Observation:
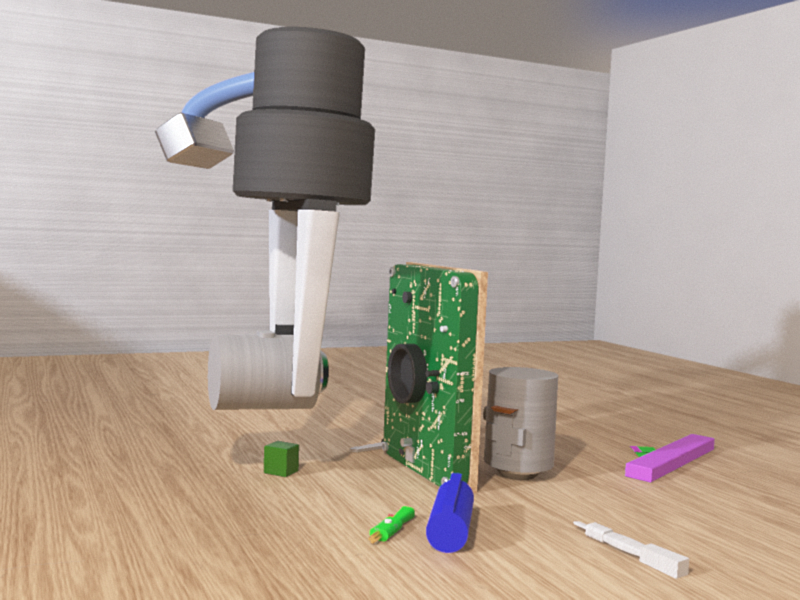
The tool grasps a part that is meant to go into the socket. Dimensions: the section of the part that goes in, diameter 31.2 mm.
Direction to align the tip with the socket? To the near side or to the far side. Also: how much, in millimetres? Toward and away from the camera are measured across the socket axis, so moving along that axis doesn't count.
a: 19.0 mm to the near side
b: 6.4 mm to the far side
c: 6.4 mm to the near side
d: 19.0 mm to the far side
c
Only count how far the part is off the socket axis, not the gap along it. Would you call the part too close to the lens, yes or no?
No
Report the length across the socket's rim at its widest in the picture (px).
50 px
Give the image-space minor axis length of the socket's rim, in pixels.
22 px
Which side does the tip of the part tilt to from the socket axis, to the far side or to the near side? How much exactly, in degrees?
Near side, 4°
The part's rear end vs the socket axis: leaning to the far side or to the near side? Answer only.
Far side
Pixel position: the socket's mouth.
(400, 373)
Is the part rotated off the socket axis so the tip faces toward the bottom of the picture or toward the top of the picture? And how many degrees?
Down, 3°
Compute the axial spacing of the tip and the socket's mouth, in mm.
49.6 mm
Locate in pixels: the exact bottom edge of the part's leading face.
(323, 390)
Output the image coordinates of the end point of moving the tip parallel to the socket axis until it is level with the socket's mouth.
(395, 368)
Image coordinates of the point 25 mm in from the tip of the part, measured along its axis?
(283, 371)
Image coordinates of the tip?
(323, 371)
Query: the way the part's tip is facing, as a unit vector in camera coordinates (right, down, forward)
[0.92, 0.03, 0.38]
